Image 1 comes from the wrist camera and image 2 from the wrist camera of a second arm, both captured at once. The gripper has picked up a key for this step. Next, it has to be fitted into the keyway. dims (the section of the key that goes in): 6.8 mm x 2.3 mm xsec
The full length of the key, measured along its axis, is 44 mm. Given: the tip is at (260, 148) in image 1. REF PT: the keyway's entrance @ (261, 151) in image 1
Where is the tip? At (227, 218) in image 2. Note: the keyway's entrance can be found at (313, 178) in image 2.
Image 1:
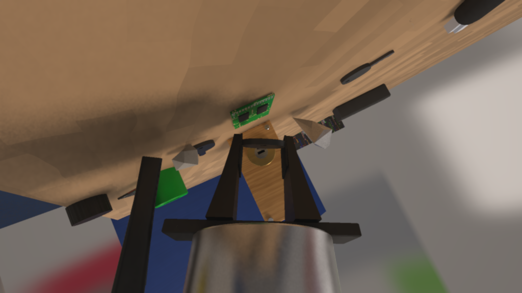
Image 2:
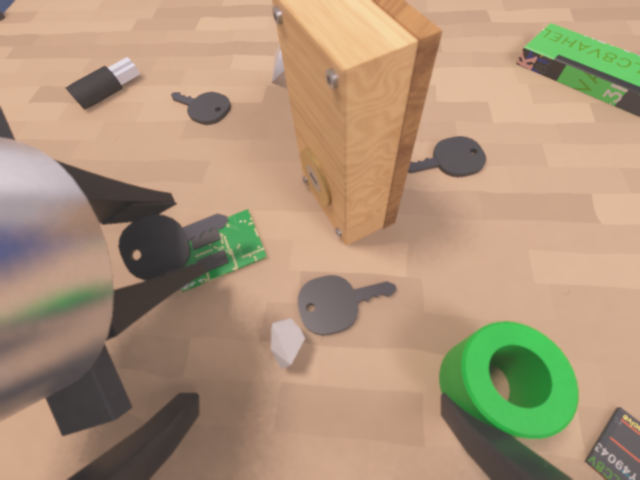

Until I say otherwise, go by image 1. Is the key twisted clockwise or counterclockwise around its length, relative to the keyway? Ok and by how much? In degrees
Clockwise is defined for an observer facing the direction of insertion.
Hard to tell from this view: probably between 54.0° clockwise and 21.0° clockwise. I'd look again from closer, or from another side.
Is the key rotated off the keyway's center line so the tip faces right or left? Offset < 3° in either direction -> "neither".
neither
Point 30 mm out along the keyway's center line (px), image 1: (261, 148)
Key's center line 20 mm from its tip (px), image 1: (262, 145)
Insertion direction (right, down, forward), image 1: [-0.01, 0.11, 0.99]
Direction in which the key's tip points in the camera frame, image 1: [-0.04, 0.09, 0.99]
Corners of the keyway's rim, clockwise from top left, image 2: (309, 171), (317, 182), (317, 185), (310, 175)
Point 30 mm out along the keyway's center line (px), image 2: (251, 206)
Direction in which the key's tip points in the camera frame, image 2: [0.90, -0.40, 0.18]
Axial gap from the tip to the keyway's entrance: 41.1 mm
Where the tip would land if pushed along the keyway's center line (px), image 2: (314, 179)
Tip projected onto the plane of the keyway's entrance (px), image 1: (260, 152)
